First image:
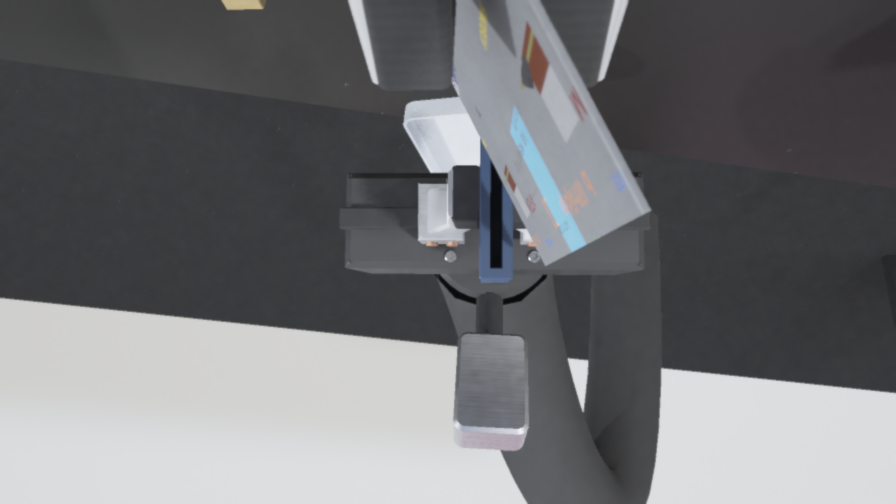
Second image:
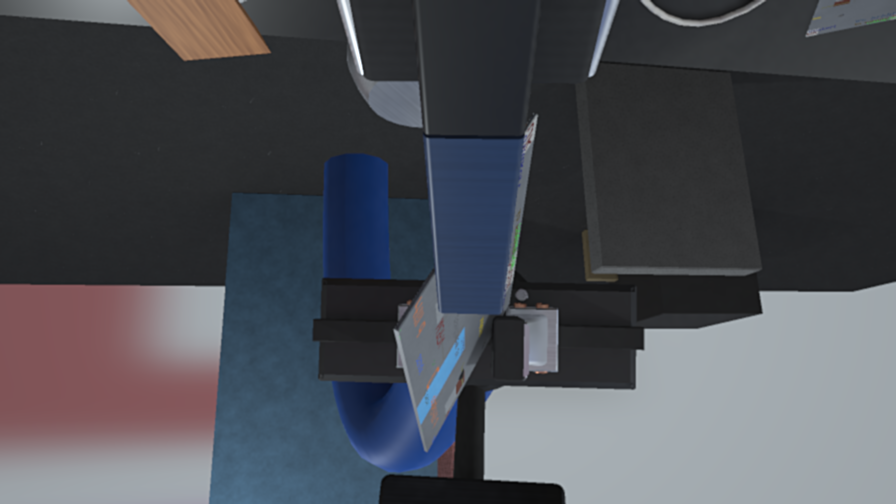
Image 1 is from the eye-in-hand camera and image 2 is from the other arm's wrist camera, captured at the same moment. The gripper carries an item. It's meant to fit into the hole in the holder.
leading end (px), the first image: [496, 165]
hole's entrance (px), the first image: [496, 162]
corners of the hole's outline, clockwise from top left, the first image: [490, 58], [502, 58], [502, 268], [489, 268]
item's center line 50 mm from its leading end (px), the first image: [502, 93]
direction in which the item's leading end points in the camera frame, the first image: [0.06, 0.07, 1.00]
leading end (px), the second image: [473, 209]
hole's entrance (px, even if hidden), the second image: [473, 146]
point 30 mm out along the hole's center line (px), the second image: [471, 242]
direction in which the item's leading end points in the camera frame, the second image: [-0.02, -0.52, -0.86]
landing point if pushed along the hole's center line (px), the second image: [474, 164]
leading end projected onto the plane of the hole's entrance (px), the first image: [495, 176]
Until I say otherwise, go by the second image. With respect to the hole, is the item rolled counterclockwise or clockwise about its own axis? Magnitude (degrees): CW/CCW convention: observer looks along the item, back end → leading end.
counterclockwise, 27 degrees
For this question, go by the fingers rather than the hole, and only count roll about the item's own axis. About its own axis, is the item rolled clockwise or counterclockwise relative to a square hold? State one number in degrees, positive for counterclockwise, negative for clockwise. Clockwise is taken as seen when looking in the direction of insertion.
27
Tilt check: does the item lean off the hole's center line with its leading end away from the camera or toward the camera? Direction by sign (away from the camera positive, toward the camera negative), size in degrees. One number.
0
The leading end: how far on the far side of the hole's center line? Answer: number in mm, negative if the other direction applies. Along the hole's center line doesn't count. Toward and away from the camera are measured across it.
-4
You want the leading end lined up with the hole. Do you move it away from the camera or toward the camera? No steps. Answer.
away
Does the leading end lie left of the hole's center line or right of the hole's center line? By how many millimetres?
0 mm
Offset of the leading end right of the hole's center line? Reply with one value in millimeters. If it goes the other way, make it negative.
0
